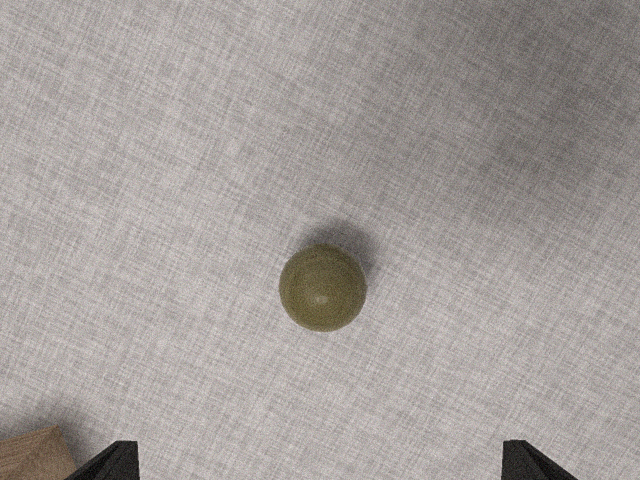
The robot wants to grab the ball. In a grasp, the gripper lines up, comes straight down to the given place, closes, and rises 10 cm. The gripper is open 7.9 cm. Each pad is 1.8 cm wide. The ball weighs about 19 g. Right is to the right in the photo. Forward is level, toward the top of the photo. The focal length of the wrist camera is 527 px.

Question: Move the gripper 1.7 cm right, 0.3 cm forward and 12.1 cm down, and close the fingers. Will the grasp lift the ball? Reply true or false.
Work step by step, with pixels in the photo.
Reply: Open fingertips: (269, 307) and (447, 307)
Their height above the table: 2.0 cm
Way in: clear.
The fingers overlap it by 2.0 cm from their tips.
Width at the pads: 3.8 cm
Once gripped, the pads press on it about 5° from head-on.
Weight: about 19 g
Center of mass: (323, 287), 0.9 cm horizontally from the middle of where it's gripped
The pads can hold that.
Answer: true

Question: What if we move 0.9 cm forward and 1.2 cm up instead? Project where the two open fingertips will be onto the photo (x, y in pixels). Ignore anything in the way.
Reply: (117, 475) and (523, 474)

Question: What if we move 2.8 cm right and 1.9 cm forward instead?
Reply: (267, 397) and (636, 397)
